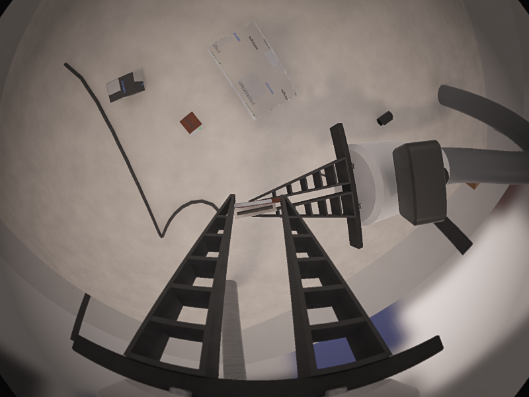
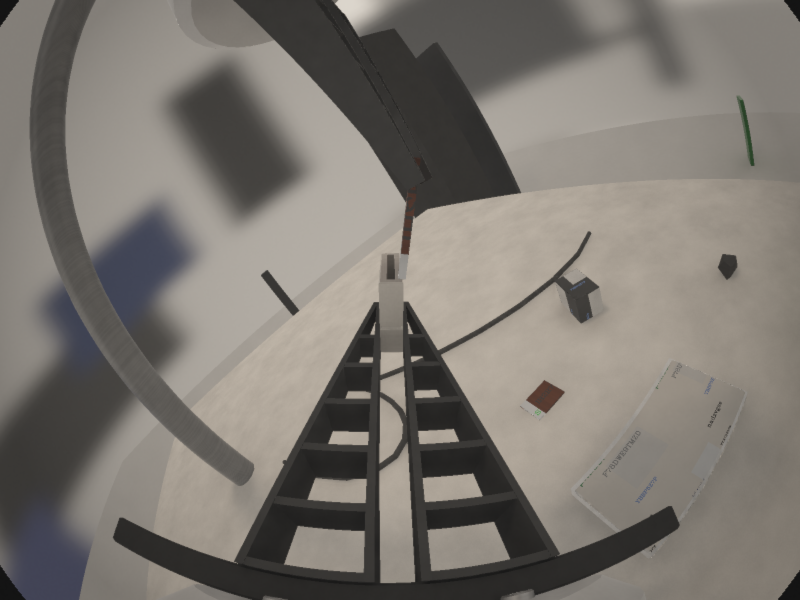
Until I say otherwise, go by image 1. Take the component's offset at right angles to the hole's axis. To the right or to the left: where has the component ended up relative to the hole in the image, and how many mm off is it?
To the right, 2.7 mm

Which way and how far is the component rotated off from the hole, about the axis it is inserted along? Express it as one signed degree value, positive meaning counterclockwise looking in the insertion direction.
-3°

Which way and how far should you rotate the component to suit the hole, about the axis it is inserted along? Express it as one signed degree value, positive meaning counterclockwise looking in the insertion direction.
+3°

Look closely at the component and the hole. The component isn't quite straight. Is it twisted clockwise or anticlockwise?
clockwise

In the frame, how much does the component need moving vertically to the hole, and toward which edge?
4.2 mm, toward the bottom edge

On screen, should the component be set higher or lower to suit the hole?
lower

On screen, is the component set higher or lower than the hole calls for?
higher

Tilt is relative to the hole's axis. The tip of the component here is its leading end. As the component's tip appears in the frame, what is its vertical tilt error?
Tip tilted down

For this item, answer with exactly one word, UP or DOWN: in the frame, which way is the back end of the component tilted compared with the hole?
UP

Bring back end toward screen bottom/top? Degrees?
Toward screen bottom, 6°

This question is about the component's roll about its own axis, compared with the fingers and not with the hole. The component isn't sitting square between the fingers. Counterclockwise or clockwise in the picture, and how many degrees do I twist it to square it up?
Clockwise, 9°

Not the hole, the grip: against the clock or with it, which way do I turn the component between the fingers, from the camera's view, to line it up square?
with

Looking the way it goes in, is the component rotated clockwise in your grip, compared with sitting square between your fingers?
No
